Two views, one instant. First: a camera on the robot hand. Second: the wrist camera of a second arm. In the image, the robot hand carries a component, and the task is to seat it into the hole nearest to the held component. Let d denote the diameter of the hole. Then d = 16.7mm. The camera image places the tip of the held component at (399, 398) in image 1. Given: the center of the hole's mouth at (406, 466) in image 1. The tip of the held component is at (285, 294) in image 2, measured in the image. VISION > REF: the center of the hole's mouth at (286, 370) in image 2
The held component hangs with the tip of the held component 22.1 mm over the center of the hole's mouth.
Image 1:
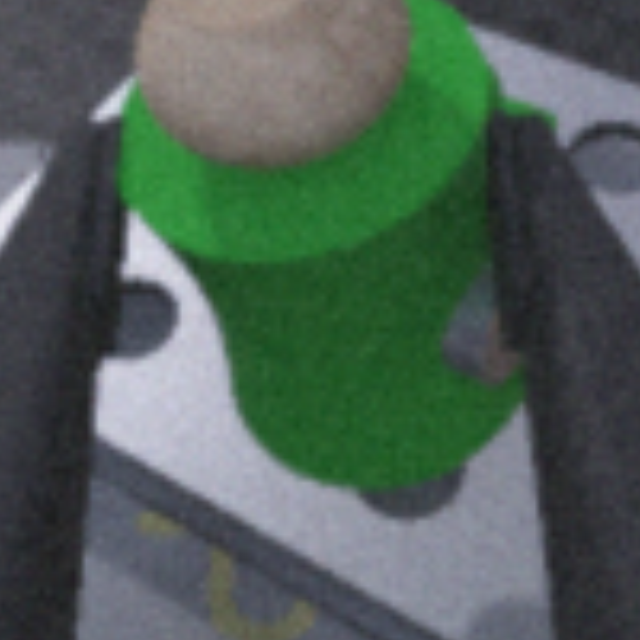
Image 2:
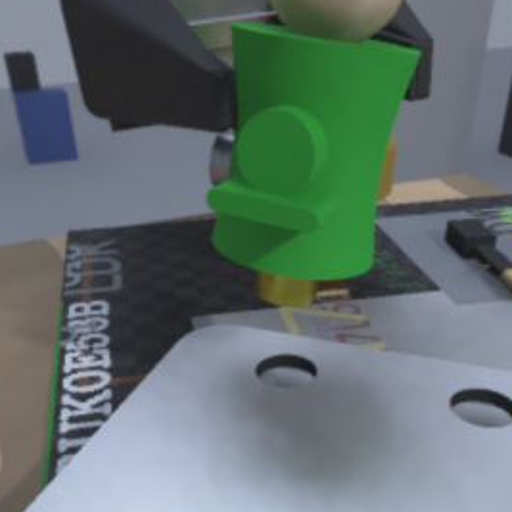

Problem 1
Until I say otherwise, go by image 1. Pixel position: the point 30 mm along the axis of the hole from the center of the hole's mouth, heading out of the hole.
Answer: (397, 349)
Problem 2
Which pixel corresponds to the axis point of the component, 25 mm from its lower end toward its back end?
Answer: (361, 291)
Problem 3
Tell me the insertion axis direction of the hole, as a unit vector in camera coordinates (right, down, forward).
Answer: [0.10, 0.68, 0.72]
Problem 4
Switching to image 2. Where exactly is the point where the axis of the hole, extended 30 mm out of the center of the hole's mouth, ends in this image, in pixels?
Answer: (287, 269)
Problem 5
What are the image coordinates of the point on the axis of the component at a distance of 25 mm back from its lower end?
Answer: (300, 197)
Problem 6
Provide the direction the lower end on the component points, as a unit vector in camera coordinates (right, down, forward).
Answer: [-0.13, 0.83, 0.55]
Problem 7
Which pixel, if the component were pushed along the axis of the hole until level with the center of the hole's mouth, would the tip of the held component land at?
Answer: (284, 365)
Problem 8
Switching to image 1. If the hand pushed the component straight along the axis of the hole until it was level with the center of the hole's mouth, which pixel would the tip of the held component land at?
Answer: (406, 481)
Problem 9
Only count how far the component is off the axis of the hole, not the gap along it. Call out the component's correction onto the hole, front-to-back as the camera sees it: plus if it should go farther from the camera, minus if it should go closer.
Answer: +2.4 mm
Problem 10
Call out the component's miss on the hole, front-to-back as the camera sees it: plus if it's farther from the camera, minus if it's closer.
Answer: -2.4 mm
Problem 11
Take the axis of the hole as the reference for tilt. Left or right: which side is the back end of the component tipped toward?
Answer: Left
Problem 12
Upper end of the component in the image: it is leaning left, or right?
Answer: left
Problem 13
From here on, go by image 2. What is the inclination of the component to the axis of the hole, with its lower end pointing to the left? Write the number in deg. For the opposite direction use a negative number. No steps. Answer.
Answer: 7.7
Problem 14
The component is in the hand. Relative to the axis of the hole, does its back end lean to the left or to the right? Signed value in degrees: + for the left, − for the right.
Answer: -7.7
